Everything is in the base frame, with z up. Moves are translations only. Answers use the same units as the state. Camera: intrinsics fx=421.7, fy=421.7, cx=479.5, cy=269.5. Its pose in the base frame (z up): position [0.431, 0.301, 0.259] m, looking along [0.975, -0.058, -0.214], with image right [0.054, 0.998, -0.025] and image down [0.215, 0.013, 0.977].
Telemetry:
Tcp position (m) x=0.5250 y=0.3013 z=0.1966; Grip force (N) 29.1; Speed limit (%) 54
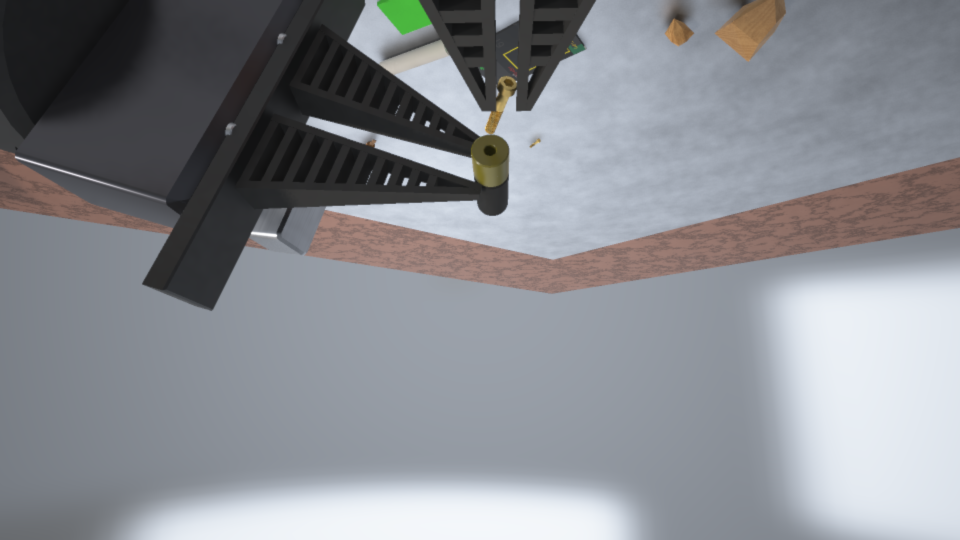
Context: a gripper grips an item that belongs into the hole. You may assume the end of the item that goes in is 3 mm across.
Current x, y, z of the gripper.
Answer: x=0.5250 y=0.3013 z=0.1966
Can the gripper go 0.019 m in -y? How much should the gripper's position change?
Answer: x=0.0000 y=-0.0190 z=0.0000
